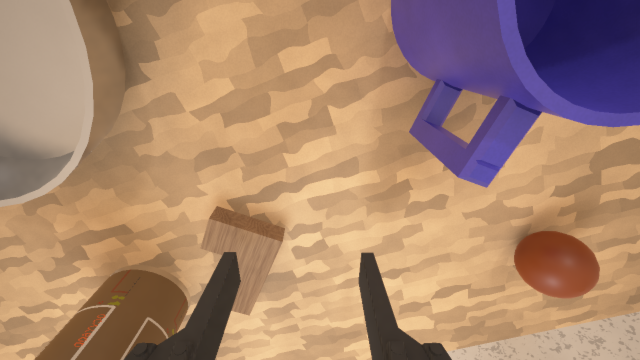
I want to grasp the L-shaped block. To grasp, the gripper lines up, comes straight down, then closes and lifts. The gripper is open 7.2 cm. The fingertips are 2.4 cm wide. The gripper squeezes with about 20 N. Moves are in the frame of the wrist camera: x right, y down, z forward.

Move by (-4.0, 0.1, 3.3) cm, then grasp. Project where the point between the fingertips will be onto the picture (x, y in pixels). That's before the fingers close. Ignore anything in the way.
(247, 254)

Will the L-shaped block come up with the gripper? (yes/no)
yes
